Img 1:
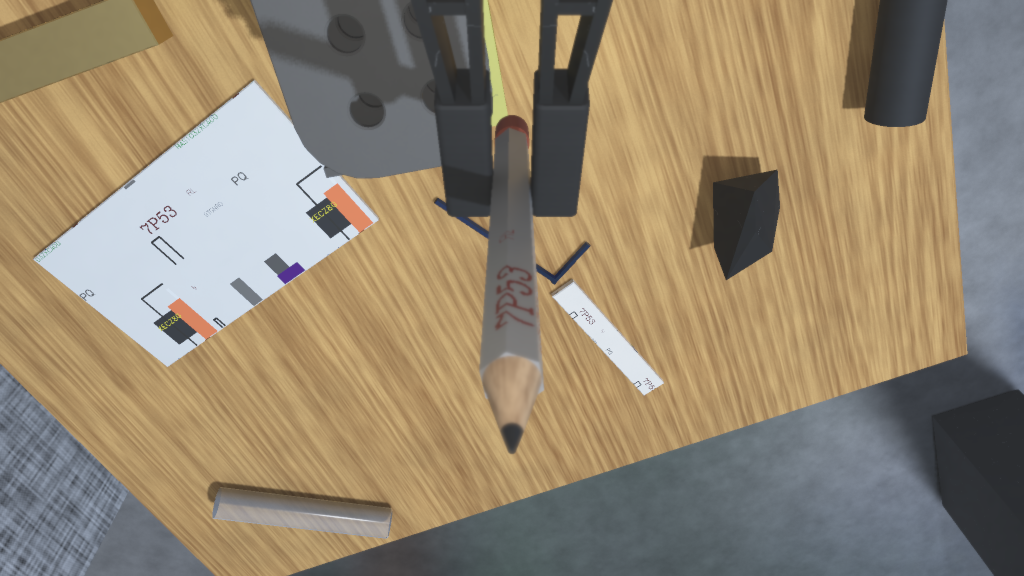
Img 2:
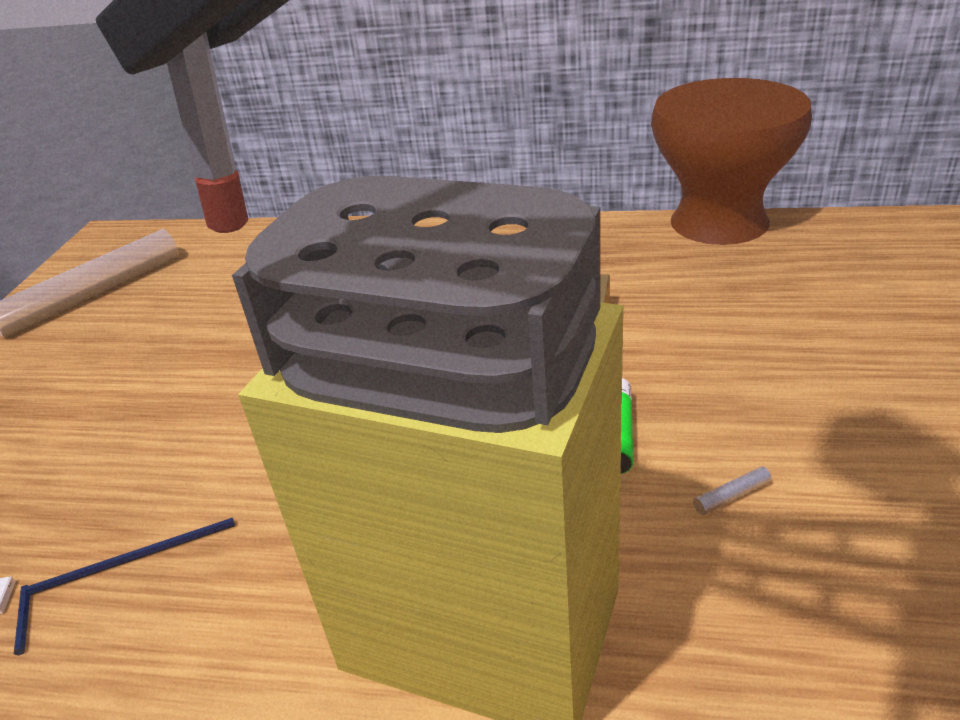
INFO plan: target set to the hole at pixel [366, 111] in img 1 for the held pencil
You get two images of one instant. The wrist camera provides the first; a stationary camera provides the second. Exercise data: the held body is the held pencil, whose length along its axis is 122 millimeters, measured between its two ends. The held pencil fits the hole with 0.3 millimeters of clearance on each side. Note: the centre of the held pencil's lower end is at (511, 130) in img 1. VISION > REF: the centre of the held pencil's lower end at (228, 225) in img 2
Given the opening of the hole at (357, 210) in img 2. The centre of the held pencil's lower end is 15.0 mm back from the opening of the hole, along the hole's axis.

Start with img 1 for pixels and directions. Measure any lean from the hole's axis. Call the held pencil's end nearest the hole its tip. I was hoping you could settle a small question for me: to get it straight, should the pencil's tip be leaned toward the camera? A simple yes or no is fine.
Yes
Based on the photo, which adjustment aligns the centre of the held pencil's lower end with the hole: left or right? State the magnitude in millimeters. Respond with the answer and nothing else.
38.8 mm left
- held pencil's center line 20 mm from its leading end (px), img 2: (206, 133)
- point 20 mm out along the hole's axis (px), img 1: (357, 136)
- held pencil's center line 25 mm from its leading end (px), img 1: (511, 161)
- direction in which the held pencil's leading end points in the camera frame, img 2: [0.03, 0.81, 0.58]
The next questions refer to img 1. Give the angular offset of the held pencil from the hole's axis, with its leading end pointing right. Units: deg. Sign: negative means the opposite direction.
4
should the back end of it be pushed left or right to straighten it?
right
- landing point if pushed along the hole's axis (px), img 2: (247, 285)
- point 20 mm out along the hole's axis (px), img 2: (341, 134)
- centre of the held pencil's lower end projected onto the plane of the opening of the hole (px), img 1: (508, 112)
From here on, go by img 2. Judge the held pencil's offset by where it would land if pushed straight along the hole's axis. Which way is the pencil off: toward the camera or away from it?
Toward the camera, 25.8 mm.
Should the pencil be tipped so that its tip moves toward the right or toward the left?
Its tip should move toward the right.
